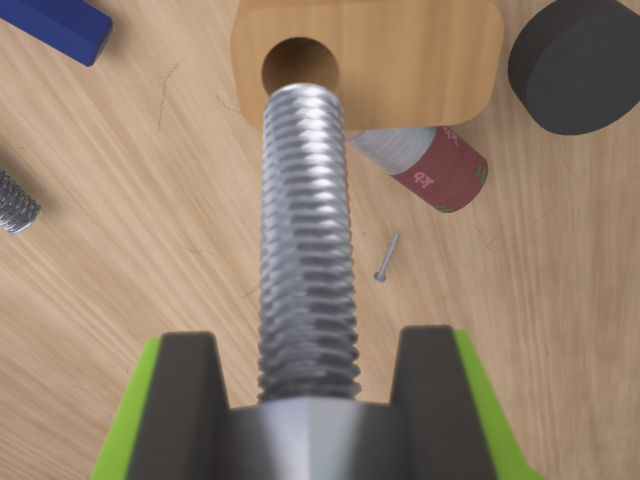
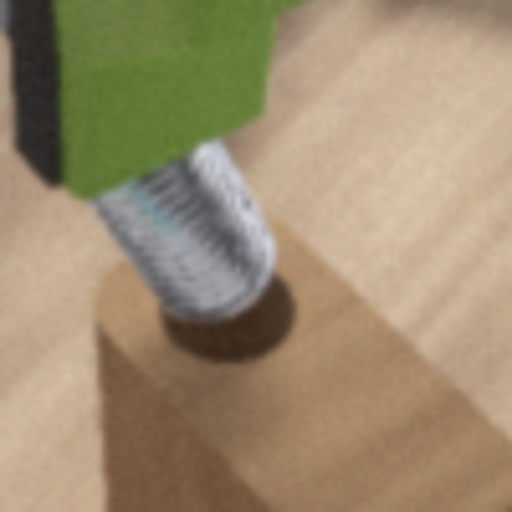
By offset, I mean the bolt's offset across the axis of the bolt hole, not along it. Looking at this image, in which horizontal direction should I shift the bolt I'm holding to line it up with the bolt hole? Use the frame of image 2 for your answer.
To the right.
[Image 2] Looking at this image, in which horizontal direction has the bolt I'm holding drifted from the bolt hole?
To the left.
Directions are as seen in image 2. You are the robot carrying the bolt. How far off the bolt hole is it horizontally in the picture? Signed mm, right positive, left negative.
-1.8 mm
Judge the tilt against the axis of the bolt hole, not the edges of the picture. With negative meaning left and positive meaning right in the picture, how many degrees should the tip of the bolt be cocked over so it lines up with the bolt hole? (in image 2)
-17°
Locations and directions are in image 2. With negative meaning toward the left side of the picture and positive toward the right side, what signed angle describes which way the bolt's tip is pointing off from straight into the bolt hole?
+17°
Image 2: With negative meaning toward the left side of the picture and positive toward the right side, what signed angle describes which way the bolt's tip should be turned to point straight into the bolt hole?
-17°
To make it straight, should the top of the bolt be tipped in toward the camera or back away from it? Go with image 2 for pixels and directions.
It should be tipped 12 degrees back away from the camera.
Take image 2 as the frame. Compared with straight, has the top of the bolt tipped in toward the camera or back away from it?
It has tipped 12 degrees in toward the camera.
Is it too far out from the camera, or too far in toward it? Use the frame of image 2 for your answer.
Too far in toward the camera, 1.7 mm.
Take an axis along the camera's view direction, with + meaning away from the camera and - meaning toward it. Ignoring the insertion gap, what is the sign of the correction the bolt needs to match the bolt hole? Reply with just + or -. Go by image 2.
+
